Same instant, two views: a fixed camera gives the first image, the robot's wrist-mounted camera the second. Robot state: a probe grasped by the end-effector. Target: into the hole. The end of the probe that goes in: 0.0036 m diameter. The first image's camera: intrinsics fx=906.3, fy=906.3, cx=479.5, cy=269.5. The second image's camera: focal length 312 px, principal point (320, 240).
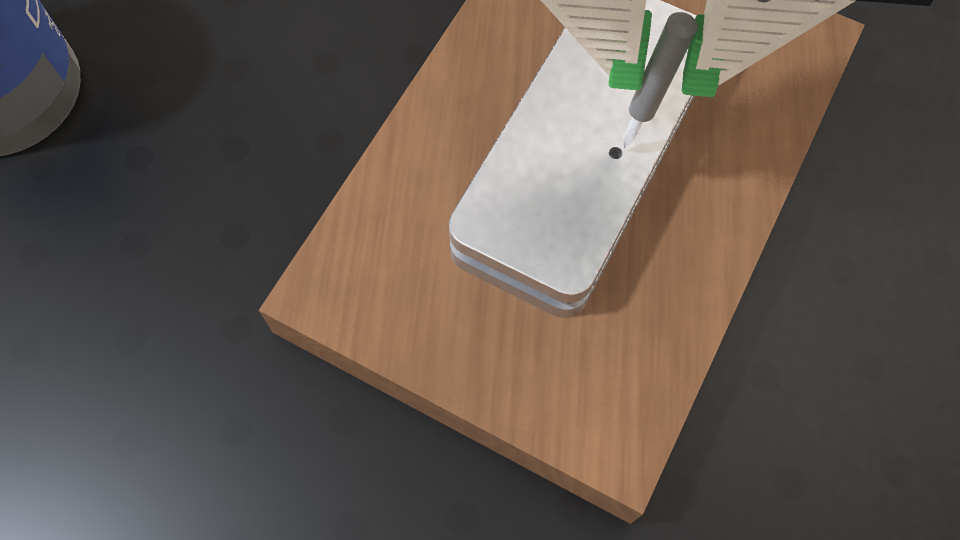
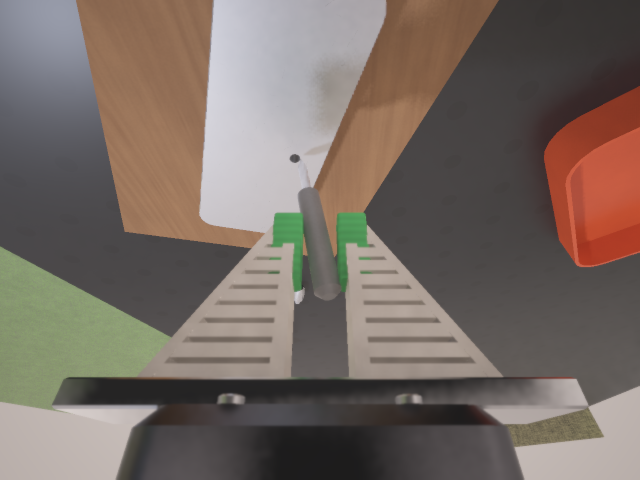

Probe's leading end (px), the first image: (624, 147)
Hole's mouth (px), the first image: (615, 153)
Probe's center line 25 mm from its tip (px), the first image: (644, 105)
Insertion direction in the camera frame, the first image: [-0.01, 0.38, 0.92]
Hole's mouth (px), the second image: (294, 158)
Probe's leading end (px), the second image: (300, 159)
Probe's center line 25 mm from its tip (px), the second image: (309, 200)
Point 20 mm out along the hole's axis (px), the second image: (296, 190)
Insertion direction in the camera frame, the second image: [-0.08, -0.79, 0.61]
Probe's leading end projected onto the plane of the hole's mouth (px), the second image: (300, 155)
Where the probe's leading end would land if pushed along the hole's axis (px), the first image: (623, 150)
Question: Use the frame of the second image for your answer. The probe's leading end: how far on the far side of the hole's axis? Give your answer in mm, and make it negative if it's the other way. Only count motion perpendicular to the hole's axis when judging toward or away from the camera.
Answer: -1.2
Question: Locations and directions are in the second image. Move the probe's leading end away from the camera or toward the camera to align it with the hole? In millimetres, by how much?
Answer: Away, 1.2 mm
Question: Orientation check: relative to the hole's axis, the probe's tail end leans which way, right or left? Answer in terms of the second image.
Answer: Right
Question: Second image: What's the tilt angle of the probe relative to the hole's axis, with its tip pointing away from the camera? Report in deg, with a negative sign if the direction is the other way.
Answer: +1
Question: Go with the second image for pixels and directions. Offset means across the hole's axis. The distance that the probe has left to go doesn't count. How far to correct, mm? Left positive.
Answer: 2.4 mm
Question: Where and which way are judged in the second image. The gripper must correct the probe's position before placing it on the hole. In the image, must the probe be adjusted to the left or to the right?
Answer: To the left
